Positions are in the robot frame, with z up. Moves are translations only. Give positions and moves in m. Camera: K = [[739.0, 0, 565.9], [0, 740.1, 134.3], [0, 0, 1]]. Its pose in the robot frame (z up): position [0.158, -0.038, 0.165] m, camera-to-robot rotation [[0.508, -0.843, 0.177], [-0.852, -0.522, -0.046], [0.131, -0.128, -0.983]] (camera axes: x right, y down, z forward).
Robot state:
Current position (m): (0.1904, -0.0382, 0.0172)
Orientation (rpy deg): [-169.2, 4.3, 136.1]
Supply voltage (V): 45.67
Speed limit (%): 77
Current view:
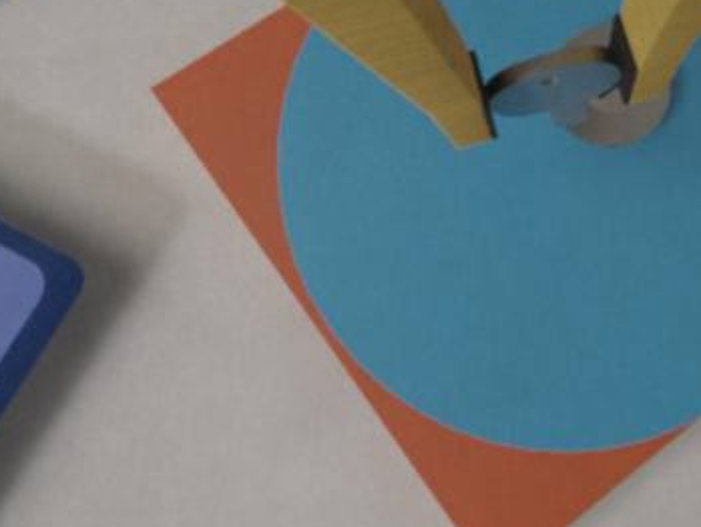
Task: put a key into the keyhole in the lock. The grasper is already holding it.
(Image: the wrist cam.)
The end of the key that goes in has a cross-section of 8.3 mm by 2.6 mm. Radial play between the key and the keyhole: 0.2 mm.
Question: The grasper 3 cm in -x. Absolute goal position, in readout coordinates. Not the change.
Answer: (0.1604, -0.0382, 0.0172)
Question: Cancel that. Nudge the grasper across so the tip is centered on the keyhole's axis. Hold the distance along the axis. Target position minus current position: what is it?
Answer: (0.0145, -0.0041, 0.0000)
